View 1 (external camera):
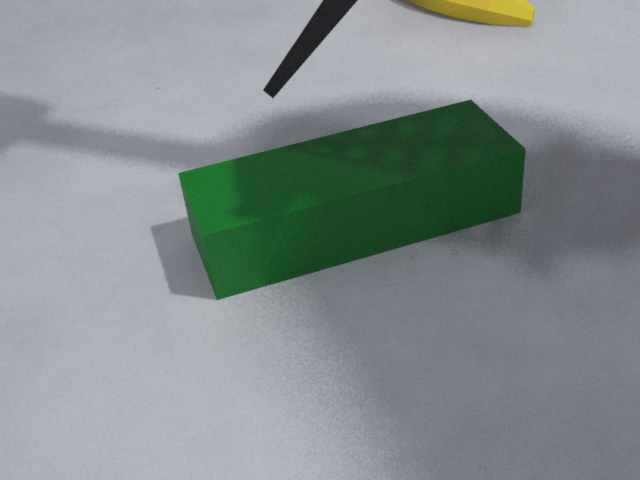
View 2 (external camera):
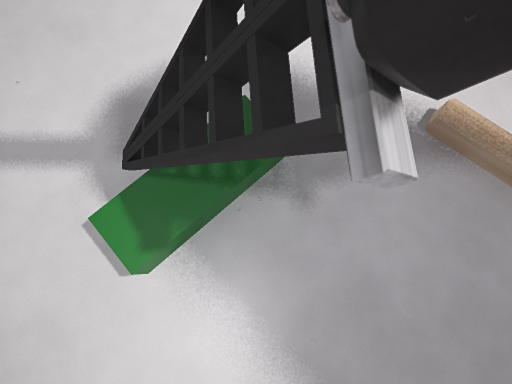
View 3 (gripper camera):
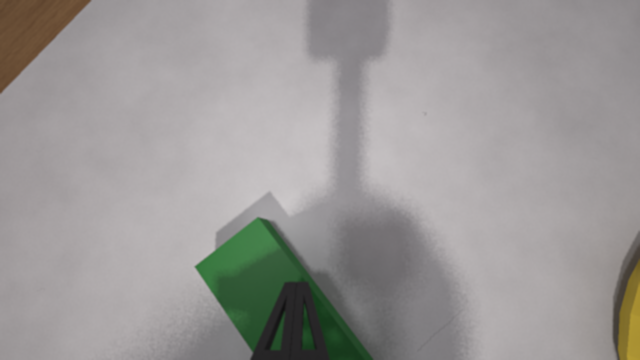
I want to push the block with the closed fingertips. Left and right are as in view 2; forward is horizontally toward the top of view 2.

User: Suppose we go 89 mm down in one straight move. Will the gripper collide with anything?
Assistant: Yes
